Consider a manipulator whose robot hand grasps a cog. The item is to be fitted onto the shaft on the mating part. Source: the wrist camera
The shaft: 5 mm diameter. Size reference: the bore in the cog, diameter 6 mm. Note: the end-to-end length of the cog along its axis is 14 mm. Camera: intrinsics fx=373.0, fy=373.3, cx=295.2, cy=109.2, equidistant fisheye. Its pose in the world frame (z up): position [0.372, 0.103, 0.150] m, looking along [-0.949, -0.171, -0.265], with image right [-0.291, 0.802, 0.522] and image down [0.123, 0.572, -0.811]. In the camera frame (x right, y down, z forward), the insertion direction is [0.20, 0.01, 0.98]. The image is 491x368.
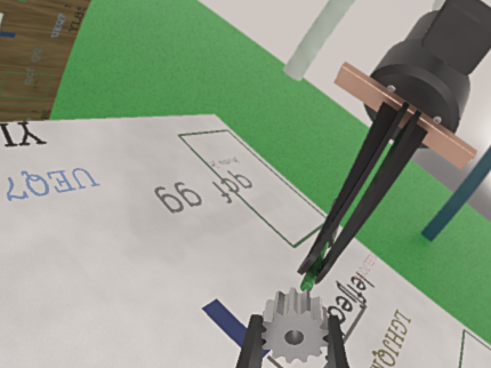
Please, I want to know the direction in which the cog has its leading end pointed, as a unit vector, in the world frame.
[-0.95, -0.16, -0.25]
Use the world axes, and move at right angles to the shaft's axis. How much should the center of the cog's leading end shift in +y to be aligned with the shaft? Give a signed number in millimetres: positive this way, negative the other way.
0.3
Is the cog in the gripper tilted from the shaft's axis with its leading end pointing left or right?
Left
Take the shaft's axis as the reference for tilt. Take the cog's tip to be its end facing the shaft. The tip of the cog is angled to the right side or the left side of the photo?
It is angled to the left side.
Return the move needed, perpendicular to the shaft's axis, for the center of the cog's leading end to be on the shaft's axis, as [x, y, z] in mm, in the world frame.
[0.3, 0.3, -1.7]
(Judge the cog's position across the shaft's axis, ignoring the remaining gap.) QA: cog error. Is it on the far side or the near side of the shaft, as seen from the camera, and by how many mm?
Near side, 1.7 mm
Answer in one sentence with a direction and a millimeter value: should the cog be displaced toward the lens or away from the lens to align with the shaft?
It should be displaced 1.7 mm away from the lens.
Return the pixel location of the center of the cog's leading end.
[295, 314]
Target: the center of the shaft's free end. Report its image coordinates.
[305, 288]
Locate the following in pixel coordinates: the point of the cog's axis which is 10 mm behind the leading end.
[294, 330]
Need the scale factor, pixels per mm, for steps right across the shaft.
2.5
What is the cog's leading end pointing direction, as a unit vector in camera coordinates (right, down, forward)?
[0.02, 0.00, 1.00]
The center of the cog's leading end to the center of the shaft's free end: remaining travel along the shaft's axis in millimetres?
24.2 mm
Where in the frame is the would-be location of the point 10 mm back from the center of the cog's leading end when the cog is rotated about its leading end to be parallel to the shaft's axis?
[288, 329]
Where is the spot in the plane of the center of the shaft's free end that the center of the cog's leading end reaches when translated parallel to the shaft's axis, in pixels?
[307, 284]
